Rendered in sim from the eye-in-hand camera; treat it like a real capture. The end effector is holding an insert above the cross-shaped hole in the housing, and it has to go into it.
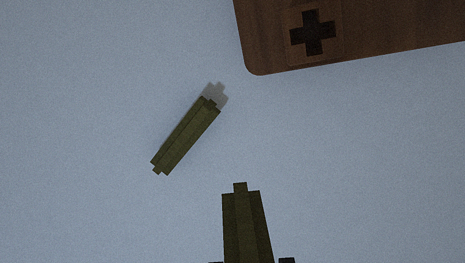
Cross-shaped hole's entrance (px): (312, 33)
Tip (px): (240, 196)
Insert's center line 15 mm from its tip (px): (245, 229)
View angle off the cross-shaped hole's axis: 4°
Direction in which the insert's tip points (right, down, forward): [-0.06, -0.50, 0.86]
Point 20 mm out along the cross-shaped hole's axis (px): (316, 36)
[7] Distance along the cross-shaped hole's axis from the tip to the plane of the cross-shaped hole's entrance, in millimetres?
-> Can't tell exactly from nearly end-on: probably 11 to 22 mm. A look from the side would settle it.
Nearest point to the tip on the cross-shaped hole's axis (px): (314, 35)
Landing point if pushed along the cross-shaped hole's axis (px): (246, 178)
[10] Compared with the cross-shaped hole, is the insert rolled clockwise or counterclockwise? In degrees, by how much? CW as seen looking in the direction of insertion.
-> 8° clockwise
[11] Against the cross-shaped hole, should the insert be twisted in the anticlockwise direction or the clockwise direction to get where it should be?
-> anticlockwise
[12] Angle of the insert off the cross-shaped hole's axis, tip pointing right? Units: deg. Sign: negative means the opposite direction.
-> -17
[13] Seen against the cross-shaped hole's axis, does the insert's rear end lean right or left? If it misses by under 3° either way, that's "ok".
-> Right
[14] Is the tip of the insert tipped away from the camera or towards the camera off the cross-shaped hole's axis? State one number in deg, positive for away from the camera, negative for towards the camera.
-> -6
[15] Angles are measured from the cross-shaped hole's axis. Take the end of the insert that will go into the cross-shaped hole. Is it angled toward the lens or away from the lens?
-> Toward the lens
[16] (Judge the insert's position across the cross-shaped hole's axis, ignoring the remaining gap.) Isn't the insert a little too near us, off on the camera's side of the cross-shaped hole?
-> No
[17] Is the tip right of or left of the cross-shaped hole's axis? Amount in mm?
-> 10.6 mm left
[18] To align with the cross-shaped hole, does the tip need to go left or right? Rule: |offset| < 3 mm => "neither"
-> Right
